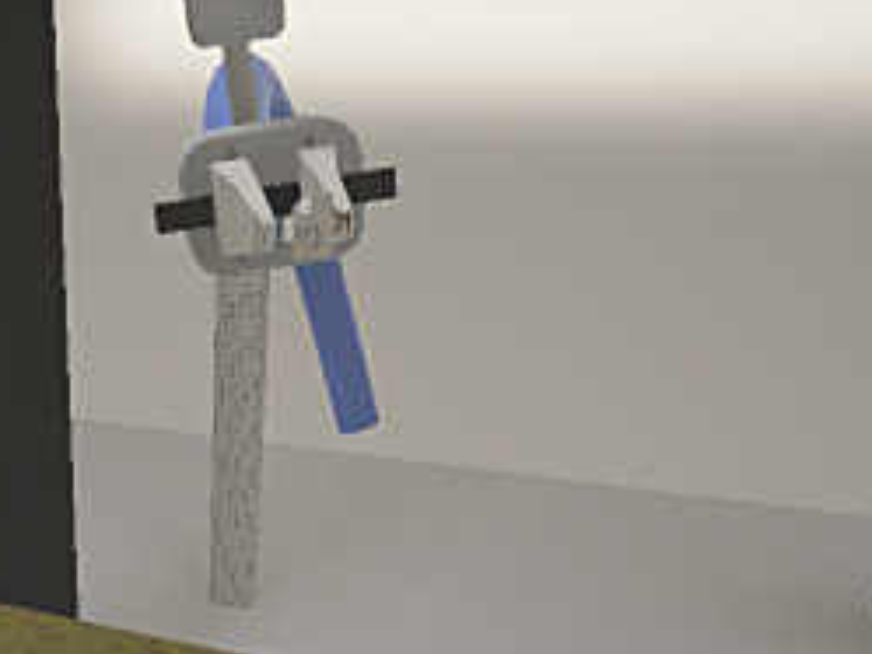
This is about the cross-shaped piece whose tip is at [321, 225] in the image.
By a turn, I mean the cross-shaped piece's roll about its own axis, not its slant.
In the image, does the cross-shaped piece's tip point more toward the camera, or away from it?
toward
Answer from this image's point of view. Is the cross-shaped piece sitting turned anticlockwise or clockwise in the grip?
clockwise
